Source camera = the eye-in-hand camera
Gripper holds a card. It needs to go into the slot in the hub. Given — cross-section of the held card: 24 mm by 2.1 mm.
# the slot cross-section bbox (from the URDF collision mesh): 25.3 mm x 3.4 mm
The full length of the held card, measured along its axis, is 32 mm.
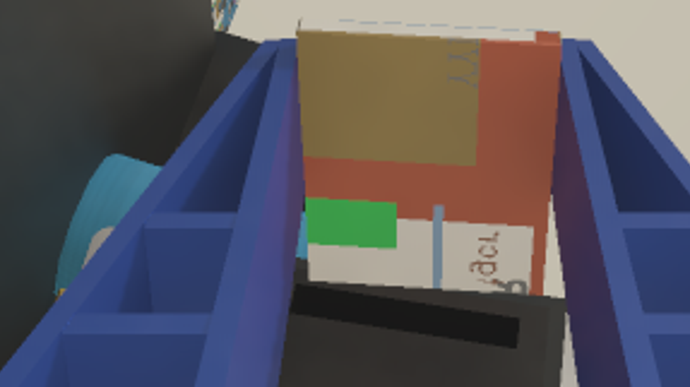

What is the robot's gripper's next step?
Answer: Swing the card's rear end 22° nearer to the camera, pivoting on its leading end. Twist it 5° clockwise, as seen from its rear end. Shift the card 2.4 mm to the left. Then push it straight in.

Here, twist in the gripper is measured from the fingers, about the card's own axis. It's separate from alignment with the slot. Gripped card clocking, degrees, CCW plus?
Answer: -4°

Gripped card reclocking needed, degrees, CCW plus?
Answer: +4°
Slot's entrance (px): (404, 315)
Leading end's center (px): (426, 281)
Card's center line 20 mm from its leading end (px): (427, 132)
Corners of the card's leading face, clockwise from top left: (312, 266), (542, 280), (542, 296), (309, 281)
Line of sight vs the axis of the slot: 19°
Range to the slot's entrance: 14.4 cm
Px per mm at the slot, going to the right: 9.1
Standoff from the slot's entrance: 10.6 mm
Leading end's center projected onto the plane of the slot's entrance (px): (426, 317)
